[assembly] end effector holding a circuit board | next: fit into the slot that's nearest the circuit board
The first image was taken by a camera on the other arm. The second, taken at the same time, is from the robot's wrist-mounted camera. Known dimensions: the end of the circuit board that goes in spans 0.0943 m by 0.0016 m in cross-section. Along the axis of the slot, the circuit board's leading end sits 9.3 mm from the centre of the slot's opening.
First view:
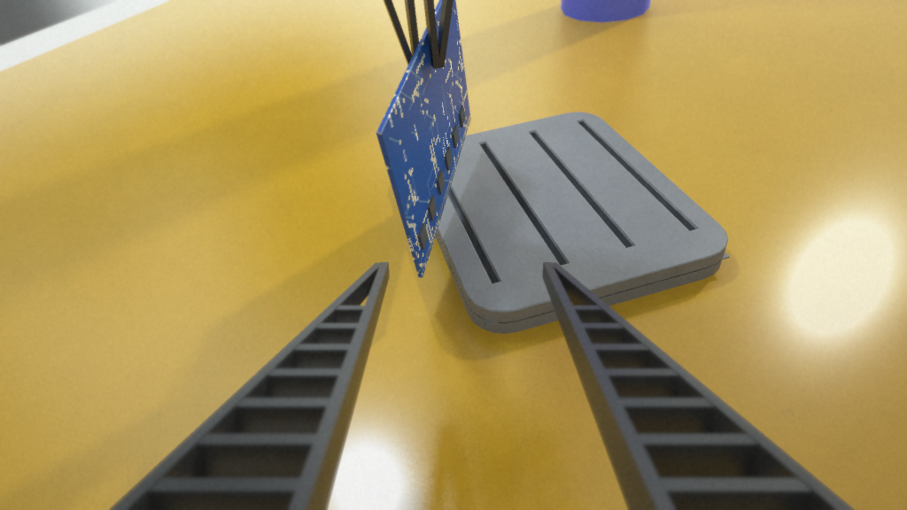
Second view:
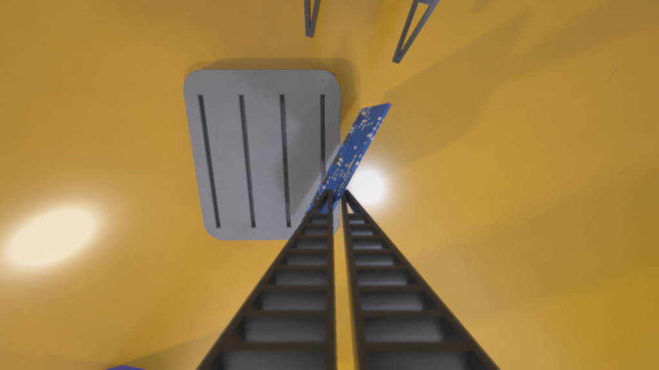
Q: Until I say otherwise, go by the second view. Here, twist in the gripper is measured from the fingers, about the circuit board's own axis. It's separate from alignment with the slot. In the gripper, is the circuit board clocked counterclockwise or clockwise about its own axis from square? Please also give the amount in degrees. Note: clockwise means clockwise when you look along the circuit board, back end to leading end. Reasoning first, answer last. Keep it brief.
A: Across its leading end, its midline runs from (297, 229) to (359, 112)
Square in the fingers, that would run from (327, 235) to (327, 103)
So it's rolled about 28° clockwise
So: clockwise, 28°
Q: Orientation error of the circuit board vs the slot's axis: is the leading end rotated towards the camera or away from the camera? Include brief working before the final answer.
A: Leading end at (327, 172)
50 mm back along its center line: (336, 189)
If it were straight, that would be at (329, 200)
The difference has a component of 10.9 px towards the camera
At about 1.82 px/mm, that's 10.9 / 1.82 = 6.0 mm
Its back end leans asin(6.0 / 50) = 7° that way, so its leading end points away from the camera
So: away
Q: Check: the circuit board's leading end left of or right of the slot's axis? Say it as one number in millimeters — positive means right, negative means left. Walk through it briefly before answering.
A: Leading end at (327, 172), slot at (323, 165)
Gap along the axis ≈ 9.3 mm
Pushed straight in, it lands at (327, 168)
Its miss has a component of 4.1 px right
Scale that way ≈ 1.43 px/mm
Offset = 4.1 / 1.43 = 2.9 mm
So: 2.9
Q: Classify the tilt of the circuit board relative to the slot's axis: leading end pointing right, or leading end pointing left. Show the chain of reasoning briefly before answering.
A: Leading end at (327, 172)
50 mm back along its center line: (336, 189)
If it were straight, that would be at (329, 200)
The difference has a component of 7.7 px right
At about 1.96 px/mm, that's 7.7 / 1.96 = 3.9 mm
Its back end leans asin(3.9 / 50) = 4° that way, so its leading end points left
So: left
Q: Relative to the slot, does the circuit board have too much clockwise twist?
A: Yes.
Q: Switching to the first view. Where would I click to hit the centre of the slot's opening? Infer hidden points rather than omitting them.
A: (458, 207)
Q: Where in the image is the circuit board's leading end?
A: (448, 188)
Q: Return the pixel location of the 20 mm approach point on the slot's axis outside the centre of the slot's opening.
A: (454, 167)
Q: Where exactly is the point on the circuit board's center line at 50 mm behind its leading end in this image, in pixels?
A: (427, 80)
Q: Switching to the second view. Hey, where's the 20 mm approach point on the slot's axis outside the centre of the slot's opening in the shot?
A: (323, 174)
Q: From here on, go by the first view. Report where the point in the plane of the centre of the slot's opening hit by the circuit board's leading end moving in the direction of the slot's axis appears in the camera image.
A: (450, 206)
